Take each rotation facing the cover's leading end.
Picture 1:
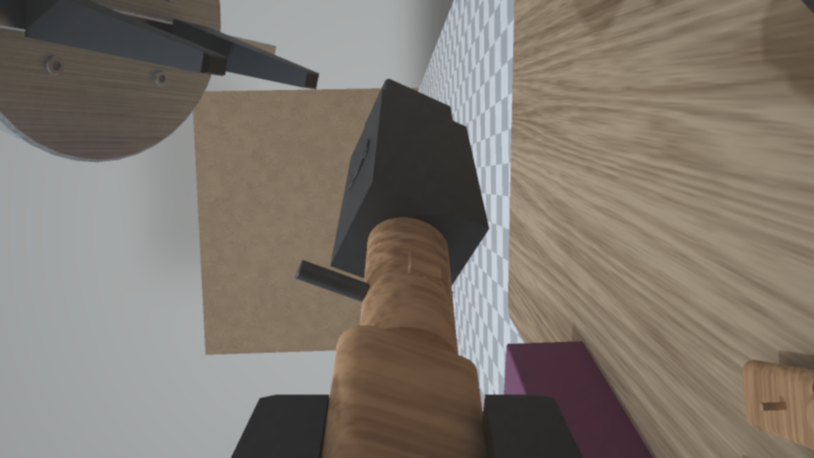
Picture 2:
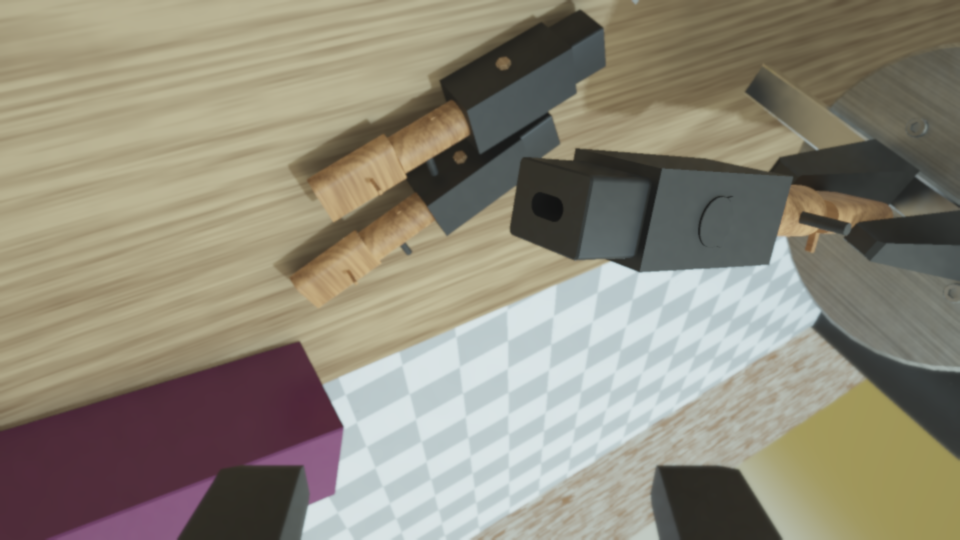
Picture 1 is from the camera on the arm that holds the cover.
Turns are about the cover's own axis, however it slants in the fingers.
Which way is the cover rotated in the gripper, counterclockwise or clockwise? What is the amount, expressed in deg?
25° counterclockwise
